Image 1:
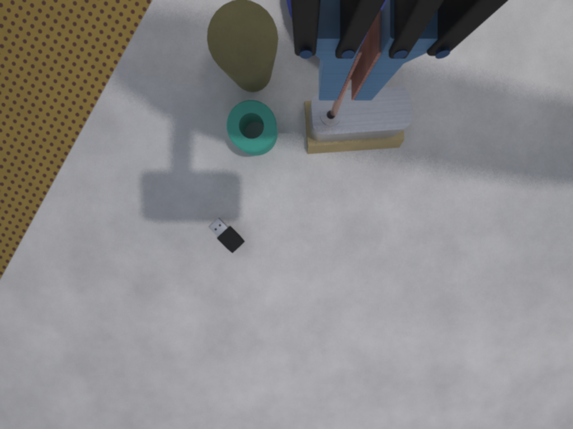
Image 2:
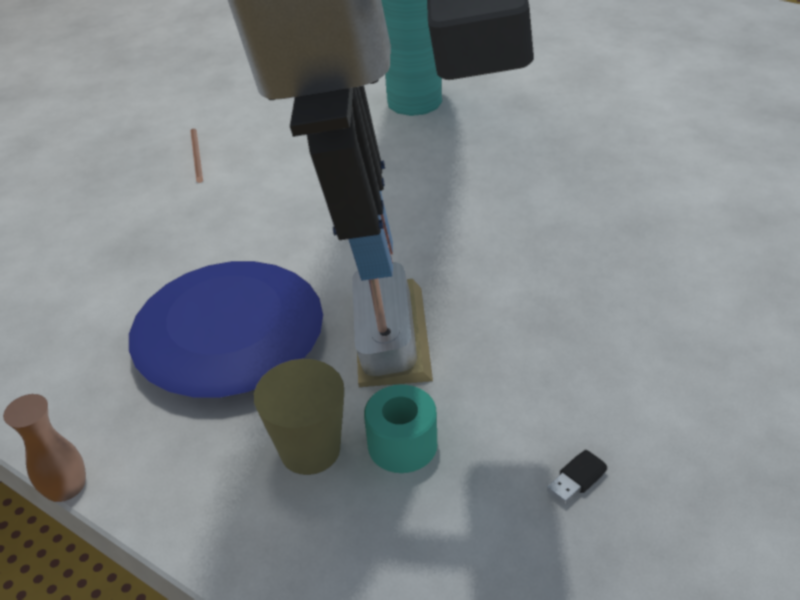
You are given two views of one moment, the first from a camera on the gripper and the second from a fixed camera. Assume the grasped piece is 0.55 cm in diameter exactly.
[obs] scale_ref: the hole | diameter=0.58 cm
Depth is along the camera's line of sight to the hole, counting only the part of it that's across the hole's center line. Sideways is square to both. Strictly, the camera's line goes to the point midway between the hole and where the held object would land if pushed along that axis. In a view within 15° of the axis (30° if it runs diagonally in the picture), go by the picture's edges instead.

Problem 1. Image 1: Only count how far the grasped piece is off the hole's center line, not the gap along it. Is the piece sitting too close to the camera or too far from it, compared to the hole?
Too far
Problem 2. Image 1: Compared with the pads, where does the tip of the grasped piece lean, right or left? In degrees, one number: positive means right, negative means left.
4
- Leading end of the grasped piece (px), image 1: (334, 112)
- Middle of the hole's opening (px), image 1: (330, 114)
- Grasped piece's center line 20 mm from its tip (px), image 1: (337, 102)
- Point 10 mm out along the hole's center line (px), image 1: (333, 109)
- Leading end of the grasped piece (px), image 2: (382, 328)
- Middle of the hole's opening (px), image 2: (385, 331)
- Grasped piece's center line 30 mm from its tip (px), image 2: (375, 293)
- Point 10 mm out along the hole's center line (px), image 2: (381, 319)
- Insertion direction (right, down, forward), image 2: [0.18, 0.71, 0.67]
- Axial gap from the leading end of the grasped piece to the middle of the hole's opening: 0 mm
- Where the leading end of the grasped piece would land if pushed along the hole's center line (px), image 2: (382, 329)
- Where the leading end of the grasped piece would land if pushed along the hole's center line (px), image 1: (334, 112)
